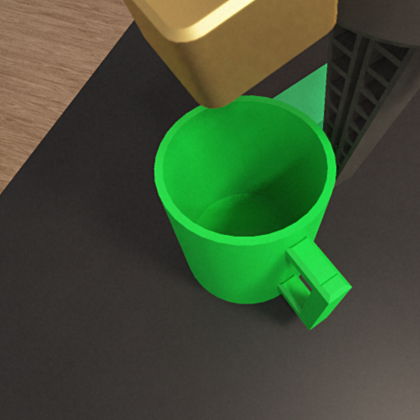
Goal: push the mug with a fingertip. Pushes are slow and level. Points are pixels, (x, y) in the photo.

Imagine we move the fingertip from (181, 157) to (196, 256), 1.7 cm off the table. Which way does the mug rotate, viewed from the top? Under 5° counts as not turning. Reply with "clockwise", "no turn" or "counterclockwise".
counterclockwise
